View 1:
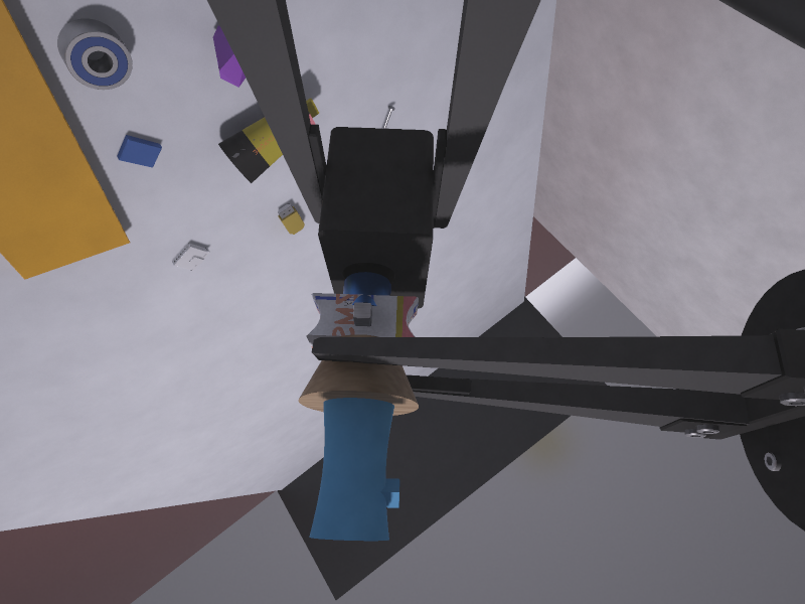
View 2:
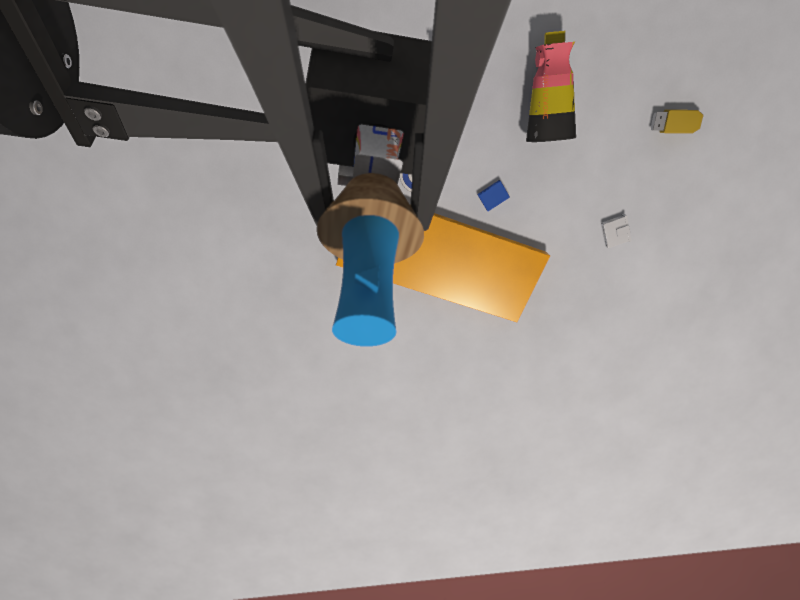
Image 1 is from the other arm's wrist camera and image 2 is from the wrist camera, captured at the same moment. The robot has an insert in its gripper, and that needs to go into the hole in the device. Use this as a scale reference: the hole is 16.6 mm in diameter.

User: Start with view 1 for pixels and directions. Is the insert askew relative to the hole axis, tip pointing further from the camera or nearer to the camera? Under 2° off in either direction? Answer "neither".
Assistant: neither
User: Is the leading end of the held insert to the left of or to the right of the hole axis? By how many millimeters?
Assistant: 0 mm
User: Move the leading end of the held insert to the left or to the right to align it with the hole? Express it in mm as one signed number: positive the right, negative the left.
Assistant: 0
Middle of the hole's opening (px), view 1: [369, 275]
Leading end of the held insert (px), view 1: [367, 282]
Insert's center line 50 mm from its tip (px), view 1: [355, 449]
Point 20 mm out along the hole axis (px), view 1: [365, 335]
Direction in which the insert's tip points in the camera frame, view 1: [0.03, -0.91, 0.41]
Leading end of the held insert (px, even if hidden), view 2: [376, 148]
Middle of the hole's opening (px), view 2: [376, 143]
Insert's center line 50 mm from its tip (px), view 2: [368, 267]
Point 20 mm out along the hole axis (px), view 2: [374, 185]
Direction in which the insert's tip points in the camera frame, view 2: [0.02, -0.87, 0.50]
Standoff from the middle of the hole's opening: 3 mm
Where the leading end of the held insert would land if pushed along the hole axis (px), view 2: [376, 143]
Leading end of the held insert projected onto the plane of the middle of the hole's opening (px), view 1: [368, 275]
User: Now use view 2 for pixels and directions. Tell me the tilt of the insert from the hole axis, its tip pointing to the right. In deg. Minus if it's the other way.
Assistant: 0
